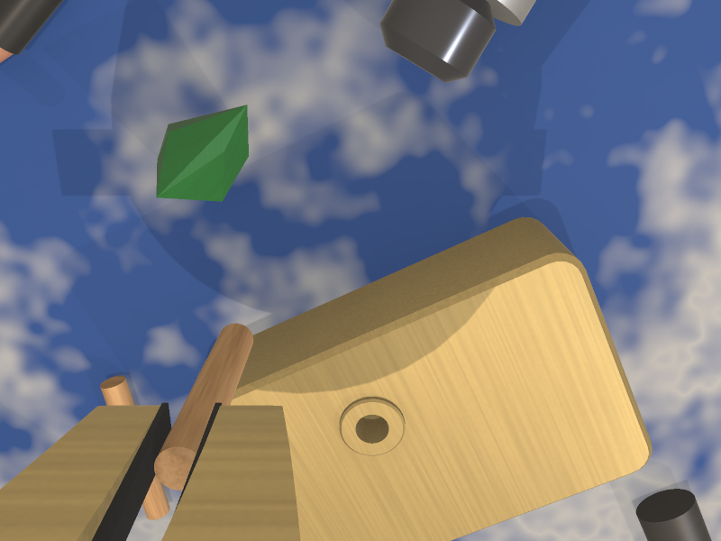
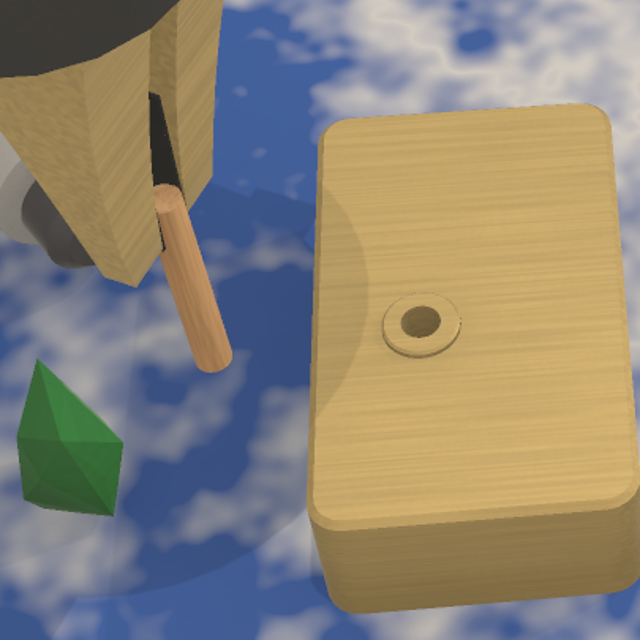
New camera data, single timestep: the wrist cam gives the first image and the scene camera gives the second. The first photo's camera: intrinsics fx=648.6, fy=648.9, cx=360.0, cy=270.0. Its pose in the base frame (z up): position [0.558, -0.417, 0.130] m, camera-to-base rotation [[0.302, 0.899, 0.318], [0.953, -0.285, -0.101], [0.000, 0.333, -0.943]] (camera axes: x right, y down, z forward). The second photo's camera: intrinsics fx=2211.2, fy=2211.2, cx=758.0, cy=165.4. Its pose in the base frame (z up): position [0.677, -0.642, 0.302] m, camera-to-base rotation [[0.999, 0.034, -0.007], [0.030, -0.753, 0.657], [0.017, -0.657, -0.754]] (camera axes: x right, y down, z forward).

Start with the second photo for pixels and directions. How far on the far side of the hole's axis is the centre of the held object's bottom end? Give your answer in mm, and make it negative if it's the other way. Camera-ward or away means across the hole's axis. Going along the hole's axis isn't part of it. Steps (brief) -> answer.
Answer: The second photo: tip at (214, 357), hole at (420, 321)
The first photo: tip at (236, 339), hole at (372, 429)
Let g be the gap along the axis, d the offset away from the second photo's camera, and s the offset to the right in the second photo
s ≈ -31.1 mm
In the second photo it looks -0.1 mm out along the axis: 0.61 g + 0.79 d + 0.06 s = -0.1
In the first photo it looks -14.6 mm out along the axis: 0.55 g - 0.48 d + 0.69 s = -14.6
Solving: g = 8.6 mm, d = -4.4 mm
So: -4.4

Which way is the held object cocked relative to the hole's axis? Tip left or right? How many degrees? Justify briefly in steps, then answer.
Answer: Tip at (214, 357)
30 mm back along its center line: (170, 225)
If it were straight, that would be at (177, 229)
The difference has a component of 6.2 px left
At about 7.47 px/mm, that's 6.2 / 7.47 = 0.8 mm
Its rear end leans asin(0.8 / 30) = 2° that way, so its tip points right
So: 2 deg right

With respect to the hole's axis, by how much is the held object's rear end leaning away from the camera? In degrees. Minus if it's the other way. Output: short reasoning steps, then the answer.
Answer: If it were straight, the held object would be seen about 38° from end-on
It's seen about 40° from end-on
Its rear end leans 40 - 38 = 2° away from the camera, so its tip points towards the camera
So: 2
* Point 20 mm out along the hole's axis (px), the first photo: (374, 501)
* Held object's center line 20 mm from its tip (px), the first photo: (210, 399)
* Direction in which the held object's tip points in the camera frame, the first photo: [-0.01, -0.29, 0.96]
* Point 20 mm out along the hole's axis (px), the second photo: (407, 240)
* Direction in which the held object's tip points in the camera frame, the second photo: [0.02, 0.67, 0.74]
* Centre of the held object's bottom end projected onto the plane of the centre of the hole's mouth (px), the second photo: (223, 391)
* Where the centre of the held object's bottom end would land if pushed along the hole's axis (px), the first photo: (245, 317)

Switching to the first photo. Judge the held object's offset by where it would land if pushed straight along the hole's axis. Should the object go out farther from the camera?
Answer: Yes

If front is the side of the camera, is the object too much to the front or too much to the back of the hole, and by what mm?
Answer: Too much to the front, 18.7 mm.
